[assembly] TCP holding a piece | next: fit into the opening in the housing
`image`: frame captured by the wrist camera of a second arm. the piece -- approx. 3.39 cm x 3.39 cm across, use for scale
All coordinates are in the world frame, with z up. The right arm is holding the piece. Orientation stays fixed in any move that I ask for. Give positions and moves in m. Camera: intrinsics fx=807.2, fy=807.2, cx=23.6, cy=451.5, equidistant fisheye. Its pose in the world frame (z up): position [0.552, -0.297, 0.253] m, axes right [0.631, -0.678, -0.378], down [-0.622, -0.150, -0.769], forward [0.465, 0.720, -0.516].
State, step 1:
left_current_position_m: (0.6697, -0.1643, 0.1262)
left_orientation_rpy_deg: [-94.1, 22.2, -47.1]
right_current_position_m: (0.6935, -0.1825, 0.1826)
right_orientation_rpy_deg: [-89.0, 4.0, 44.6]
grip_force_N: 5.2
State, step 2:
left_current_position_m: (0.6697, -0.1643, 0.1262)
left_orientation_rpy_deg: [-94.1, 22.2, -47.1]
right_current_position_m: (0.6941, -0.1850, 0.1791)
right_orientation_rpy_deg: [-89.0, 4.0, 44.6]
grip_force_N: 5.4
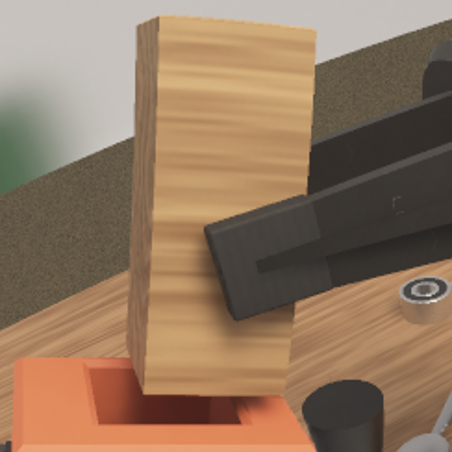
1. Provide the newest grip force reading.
5.4 N
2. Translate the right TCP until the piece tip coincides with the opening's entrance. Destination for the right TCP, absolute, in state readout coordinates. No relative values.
(0.6862, -0.1778, 0.1780)
